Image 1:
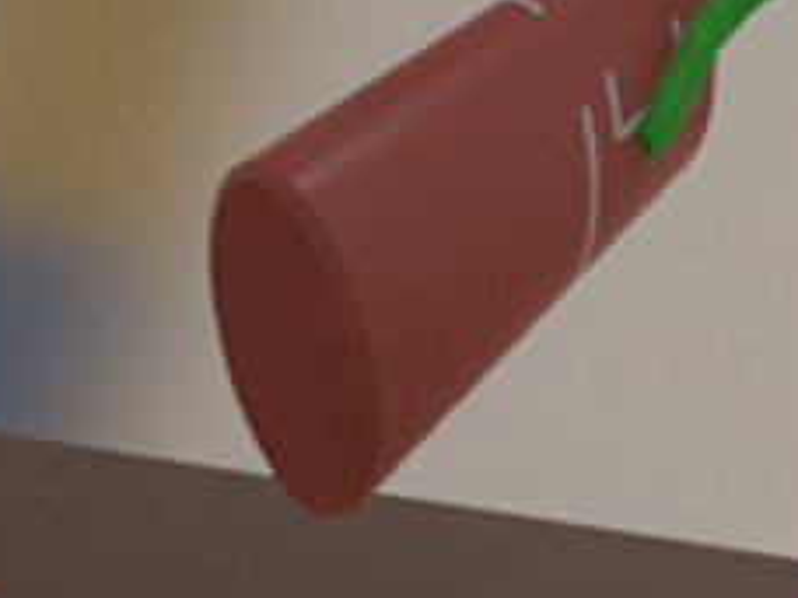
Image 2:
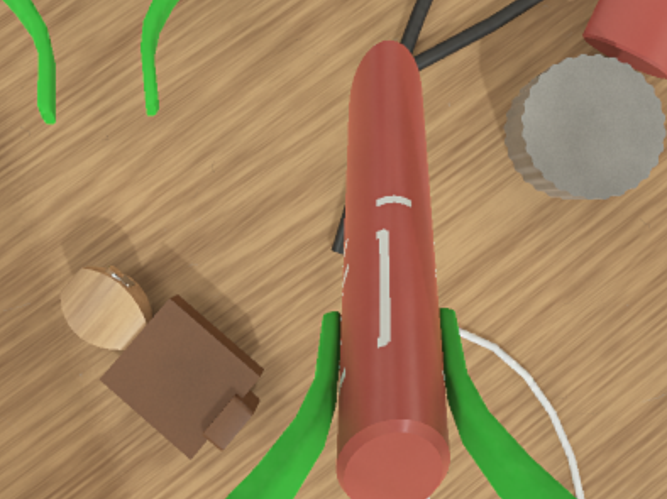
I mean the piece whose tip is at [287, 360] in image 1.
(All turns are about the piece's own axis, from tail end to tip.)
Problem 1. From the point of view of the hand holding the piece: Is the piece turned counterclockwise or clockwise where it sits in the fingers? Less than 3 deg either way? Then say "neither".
clockwise

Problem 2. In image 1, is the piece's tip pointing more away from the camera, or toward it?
toward

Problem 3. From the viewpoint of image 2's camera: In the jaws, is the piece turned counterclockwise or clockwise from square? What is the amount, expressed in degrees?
4 deg clockwise

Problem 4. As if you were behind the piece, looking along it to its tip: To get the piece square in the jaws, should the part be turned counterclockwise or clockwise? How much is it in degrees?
4 deg counterclockwise
